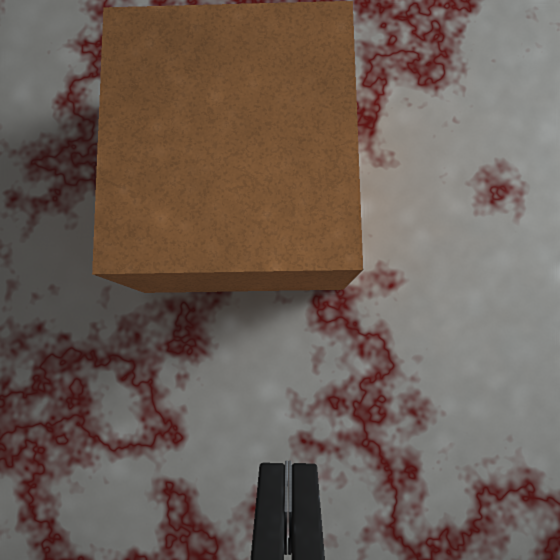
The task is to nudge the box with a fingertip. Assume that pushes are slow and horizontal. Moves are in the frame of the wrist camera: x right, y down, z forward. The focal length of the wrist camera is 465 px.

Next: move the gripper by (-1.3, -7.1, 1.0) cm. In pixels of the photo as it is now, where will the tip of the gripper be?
(240, 213)

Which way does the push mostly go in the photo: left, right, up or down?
up

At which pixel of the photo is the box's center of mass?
(236, 163)

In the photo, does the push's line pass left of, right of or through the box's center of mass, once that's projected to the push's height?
Through it

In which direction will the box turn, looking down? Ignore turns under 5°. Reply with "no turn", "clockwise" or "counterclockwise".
no turn

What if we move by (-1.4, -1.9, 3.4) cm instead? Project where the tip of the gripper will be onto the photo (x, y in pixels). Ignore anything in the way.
(245, 378)

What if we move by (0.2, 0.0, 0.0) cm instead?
(294, 478)

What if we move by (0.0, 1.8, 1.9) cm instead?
(287, 514)
